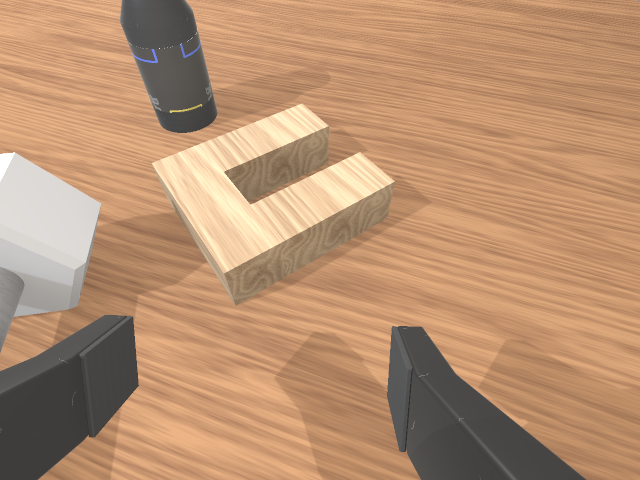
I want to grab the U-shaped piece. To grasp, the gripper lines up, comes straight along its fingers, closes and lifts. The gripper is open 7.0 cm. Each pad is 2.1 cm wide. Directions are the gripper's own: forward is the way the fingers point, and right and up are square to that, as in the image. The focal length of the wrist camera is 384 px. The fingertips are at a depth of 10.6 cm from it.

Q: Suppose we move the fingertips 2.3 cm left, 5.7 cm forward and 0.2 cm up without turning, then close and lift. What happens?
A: A finger catches its edge, and pushes it aside.

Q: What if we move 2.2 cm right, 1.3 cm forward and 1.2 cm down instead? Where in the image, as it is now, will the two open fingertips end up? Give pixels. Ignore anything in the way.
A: [228, 370] and [451, 379]
